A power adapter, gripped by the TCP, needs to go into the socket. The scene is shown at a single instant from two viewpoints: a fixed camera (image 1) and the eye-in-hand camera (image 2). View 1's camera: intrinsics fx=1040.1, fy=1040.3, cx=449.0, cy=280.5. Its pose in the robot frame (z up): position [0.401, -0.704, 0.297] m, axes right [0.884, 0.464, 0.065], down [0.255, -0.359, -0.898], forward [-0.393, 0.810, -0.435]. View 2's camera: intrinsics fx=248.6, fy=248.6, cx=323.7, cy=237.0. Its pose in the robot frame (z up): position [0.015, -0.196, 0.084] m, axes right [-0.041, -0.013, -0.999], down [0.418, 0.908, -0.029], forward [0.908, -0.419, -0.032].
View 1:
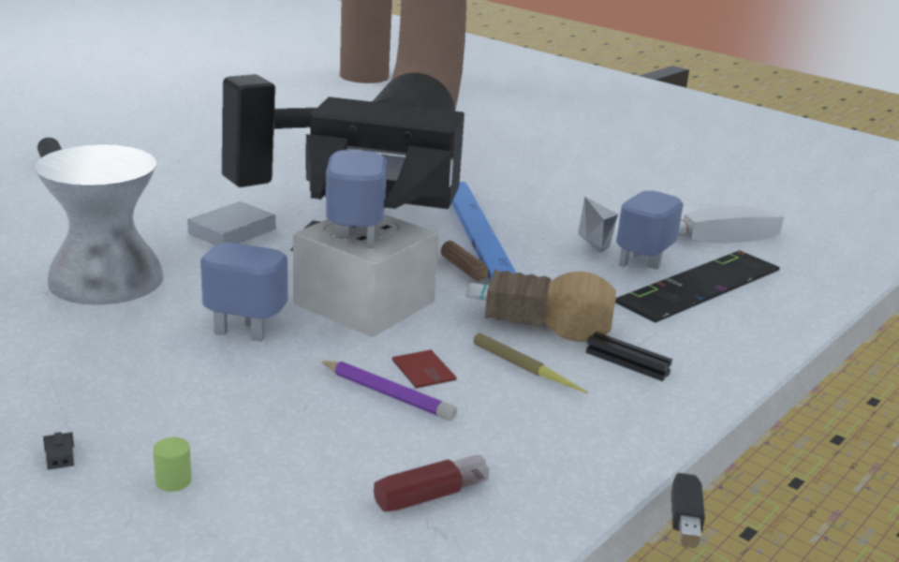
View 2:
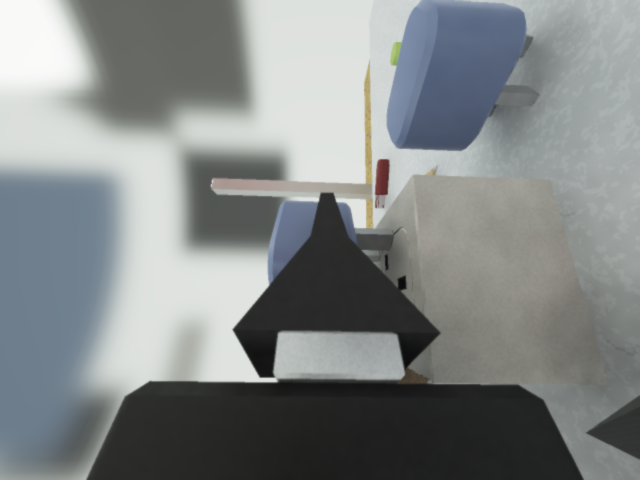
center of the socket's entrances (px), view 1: (361,228)
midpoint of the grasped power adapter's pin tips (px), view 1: (355,237)
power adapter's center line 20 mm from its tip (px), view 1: (355,205)
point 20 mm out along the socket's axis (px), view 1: (362,196)
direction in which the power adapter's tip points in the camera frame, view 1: [-0.07, 0.90, 0.44]
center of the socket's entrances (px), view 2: (395,285)
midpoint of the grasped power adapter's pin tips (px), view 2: (387,254)
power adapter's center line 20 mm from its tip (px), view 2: (340,252)
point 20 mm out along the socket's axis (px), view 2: (342,284)
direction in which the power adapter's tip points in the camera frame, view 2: [1.00, 0.03, 0.03]
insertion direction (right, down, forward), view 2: [1.00, 0.03, 0.03]
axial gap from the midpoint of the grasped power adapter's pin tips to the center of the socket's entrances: 0.1 mm
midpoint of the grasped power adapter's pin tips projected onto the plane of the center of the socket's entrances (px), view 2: (388,254)
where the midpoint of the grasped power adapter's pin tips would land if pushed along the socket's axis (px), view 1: (355,237)

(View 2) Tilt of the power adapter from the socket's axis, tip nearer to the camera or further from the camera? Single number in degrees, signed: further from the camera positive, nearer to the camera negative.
0

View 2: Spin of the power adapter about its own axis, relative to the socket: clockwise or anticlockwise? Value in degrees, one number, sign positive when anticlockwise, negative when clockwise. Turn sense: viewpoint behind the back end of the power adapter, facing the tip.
+36

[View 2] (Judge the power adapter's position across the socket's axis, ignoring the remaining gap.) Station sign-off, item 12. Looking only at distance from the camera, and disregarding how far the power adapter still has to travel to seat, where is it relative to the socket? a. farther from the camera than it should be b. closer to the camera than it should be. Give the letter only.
a

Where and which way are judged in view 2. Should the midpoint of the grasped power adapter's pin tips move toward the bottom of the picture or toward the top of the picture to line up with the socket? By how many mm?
down, 12.4 mm

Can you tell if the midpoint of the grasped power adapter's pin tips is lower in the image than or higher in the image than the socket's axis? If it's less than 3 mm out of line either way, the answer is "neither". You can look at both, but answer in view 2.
higher
